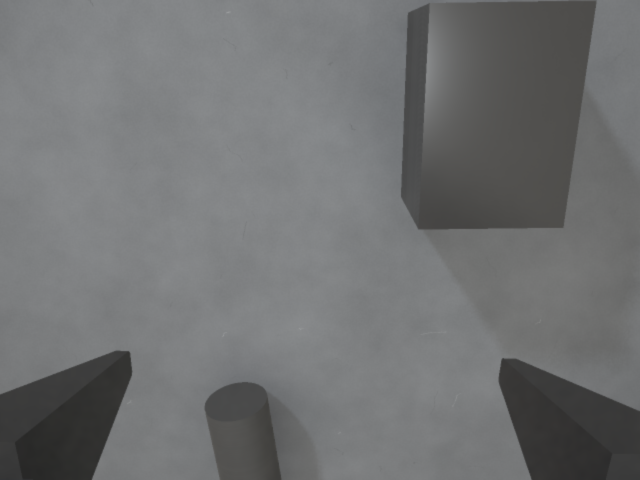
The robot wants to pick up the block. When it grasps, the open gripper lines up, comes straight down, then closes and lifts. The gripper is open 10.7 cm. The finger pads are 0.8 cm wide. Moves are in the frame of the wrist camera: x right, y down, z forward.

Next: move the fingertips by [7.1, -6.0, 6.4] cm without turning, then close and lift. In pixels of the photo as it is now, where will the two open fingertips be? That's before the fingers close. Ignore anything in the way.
[360, 179] and [621, 184]

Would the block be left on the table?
Yes.

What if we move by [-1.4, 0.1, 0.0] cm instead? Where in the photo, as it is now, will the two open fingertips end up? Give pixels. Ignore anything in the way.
[81, 365] and [450, 372]

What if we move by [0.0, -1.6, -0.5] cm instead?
[124, 309] and [505, 316]
